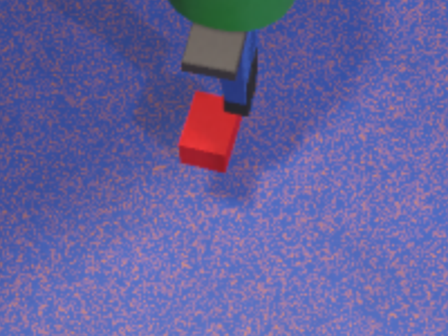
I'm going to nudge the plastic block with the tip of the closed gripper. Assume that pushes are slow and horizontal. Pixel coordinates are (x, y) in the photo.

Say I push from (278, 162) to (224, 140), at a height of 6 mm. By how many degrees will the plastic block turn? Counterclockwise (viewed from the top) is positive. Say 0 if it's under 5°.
0
